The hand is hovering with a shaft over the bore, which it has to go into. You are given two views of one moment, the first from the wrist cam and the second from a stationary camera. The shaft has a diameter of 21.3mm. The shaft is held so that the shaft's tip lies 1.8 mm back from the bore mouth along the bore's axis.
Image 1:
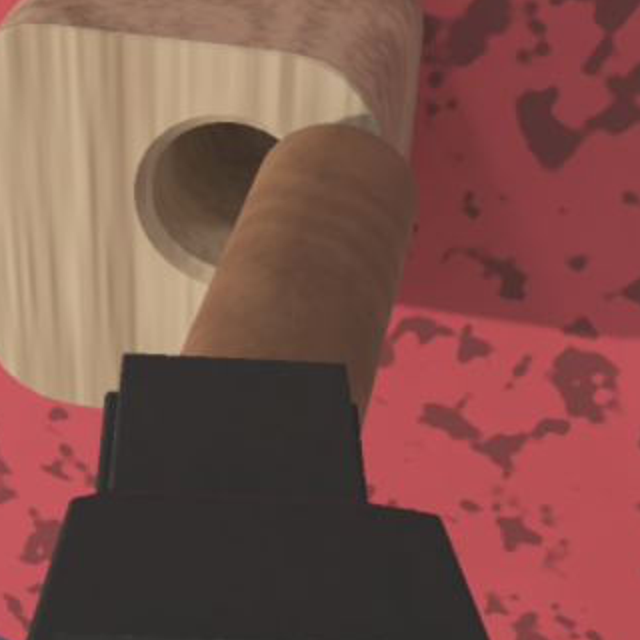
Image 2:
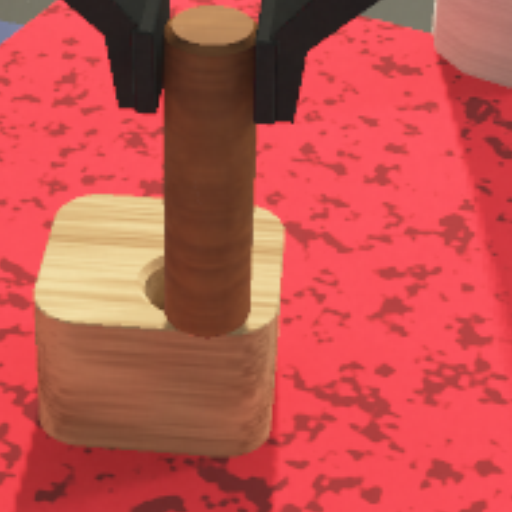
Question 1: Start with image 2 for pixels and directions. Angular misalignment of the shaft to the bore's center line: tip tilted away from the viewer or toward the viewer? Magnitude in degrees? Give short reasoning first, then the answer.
If it were straight, the shaft would be seen about 52° from end-on
It's seen about 51° from end-on
Its back end leans 52 - 51 = 1° toward the viewer, so its tip points away from the viewer
So: away, 1°

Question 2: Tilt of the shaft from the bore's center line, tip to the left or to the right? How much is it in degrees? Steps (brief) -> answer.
Tip at (206, 314)
50 mm back along its center line: (210, 144)
If it were straight, that would be at (211, 143)
The difference has a component of 1.7 px to the left
At about 4.37 px/mm, that's 1.7 / 4.37 = 0.4 mm
Its back end leans asin(0.4 / 50) = 0° that way
So: 0°

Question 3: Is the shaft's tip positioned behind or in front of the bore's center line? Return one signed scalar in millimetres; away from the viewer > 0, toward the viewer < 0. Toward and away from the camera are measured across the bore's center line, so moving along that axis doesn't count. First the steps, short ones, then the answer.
Image 2: tip at (206, 314), bore at (189, 282)
Image 1: tip at (338, 191), bore at (230, 206)
Let g be the gap along the axis, d the offset away from image 2's camera, and s the offset to the right in image 2
s ≈ 4.5 mm
In image 2 it looks -7.8 mm out along the axis: 0.8 g + 0.6 d = -7.8
In image 1 it looks 12.0 mm across the axis (right is positive): -0.91 d - 0.42 s = 12.0
Solving: g = 1.7 mm, d = -15.3 mm
So: -15.3
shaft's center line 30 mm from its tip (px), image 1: (295, 317)
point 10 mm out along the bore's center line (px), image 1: (212, 243)
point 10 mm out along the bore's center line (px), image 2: (190, 250)
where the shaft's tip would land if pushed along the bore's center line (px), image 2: (206, 320)
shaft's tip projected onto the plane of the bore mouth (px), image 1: (341, 184)
